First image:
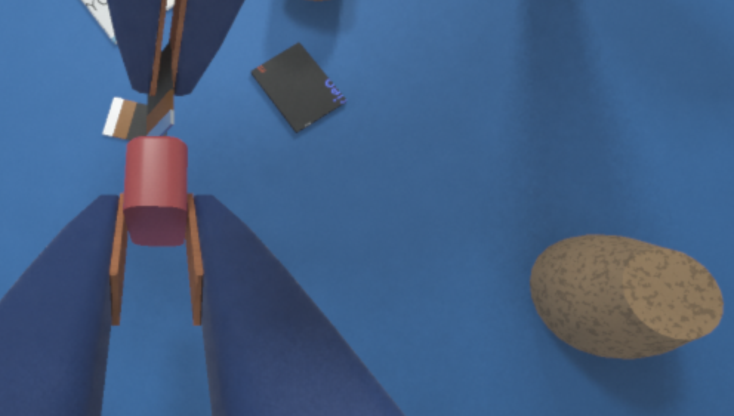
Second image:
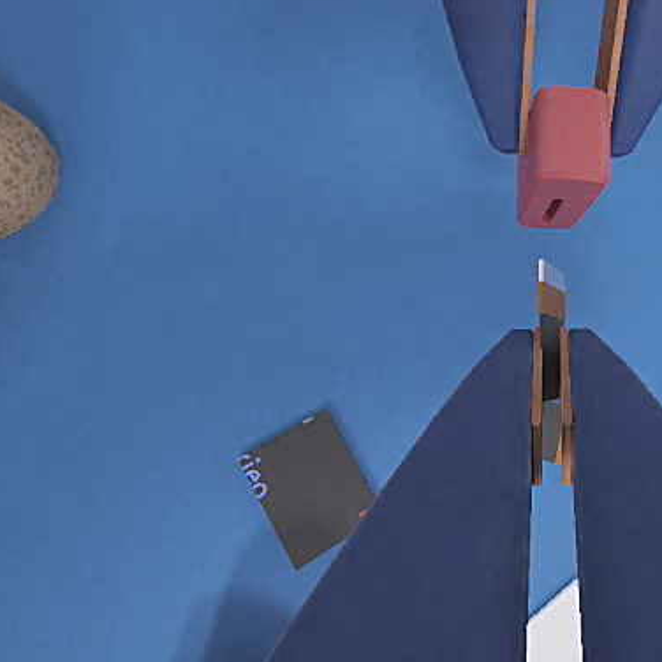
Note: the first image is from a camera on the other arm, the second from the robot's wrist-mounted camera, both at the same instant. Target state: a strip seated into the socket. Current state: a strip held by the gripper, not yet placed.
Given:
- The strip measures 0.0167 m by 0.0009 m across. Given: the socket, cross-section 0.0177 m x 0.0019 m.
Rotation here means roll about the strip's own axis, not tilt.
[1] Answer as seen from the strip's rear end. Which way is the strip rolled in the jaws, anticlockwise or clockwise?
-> Anticlockwise
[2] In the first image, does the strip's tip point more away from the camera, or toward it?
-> Toward
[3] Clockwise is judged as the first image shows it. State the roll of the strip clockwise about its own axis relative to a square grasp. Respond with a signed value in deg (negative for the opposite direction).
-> 15
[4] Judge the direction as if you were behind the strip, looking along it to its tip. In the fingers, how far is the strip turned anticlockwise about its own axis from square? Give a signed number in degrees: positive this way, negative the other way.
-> 15
